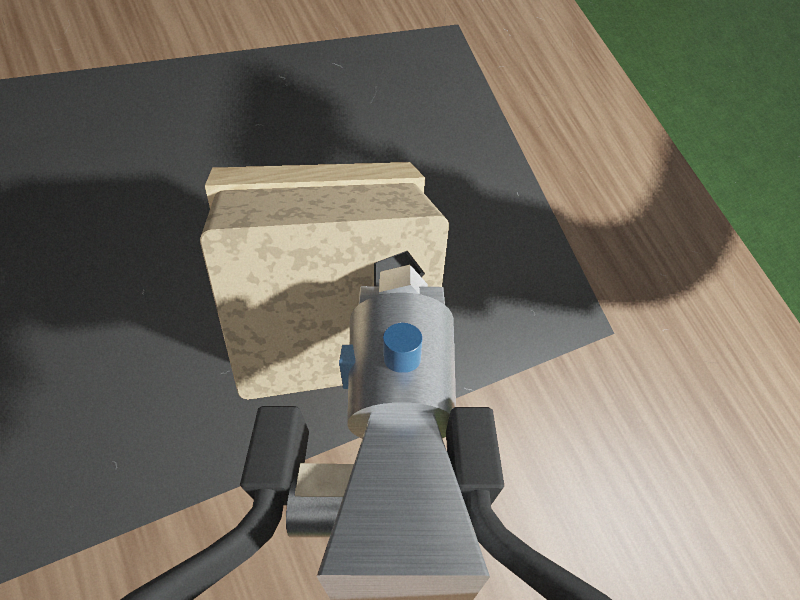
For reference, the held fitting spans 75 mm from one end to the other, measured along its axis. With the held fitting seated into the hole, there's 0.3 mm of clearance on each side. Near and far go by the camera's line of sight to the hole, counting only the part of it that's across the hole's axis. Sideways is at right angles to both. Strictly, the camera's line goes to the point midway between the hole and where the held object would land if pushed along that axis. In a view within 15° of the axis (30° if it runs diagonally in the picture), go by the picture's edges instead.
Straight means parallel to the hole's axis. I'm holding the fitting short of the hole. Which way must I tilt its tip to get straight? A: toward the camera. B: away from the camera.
B
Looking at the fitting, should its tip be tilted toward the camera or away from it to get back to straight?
away
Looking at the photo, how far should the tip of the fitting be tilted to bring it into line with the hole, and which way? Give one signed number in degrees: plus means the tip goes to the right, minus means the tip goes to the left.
-17°
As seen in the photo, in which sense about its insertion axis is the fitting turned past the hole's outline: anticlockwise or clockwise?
anticlockwise
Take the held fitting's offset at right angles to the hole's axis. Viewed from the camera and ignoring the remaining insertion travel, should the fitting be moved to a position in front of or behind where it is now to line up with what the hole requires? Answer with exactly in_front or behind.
behind
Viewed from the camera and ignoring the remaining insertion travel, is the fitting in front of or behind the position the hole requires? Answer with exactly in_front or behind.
in_front
